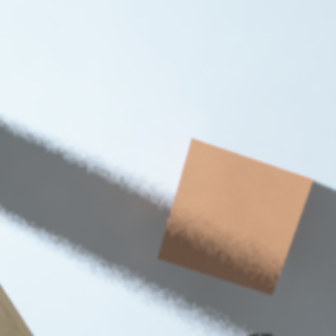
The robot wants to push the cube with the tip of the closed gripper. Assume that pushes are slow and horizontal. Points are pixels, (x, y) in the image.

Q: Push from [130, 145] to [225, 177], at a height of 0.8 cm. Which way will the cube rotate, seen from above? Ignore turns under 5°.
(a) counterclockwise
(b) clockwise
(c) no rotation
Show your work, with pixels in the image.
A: In the image, it goes mostly right.
The center of mass is at [236, 213]. Projected to the push's height, it's at [237, 209].
The push's line passes above the center of mass.
Pushing right, above the center of mass, turns it clockwise.
Answer: b
